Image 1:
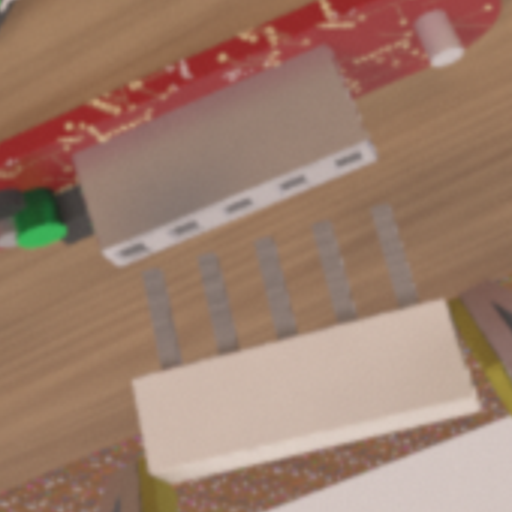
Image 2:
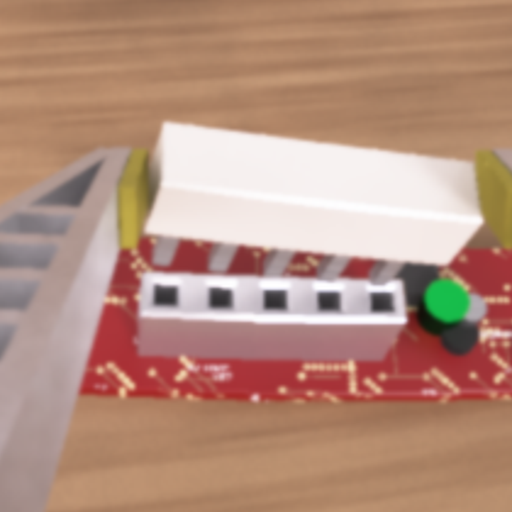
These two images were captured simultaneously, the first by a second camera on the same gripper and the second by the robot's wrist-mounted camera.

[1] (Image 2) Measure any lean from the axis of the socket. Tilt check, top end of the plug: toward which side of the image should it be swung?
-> Left
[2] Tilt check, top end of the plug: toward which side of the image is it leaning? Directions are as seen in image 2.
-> Right
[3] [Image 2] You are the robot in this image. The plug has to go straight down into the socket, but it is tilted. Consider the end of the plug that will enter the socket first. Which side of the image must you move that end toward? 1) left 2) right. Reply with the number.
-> 2
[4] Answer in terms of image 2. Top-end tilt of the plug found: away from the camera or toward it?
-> The top end is tilted 2° away from the camera.
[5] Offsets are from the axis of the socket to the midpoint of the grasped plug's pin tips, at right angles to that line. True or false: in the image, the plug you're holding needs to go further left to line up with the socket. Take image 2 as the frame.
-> False
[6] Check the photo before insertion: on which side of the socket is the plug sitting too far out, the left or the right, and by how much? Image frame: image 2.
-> The left, 1.9 mm
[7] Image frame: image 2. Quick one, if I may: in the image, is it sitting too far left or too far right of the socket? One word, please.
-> left
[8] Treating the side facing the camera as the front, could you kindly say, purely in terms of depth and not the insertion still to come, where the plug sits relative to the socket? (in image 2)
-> Behind it
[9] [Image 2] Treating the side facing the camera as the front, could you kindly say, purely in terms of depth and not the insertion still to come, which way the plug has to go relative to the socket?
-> Toward the front
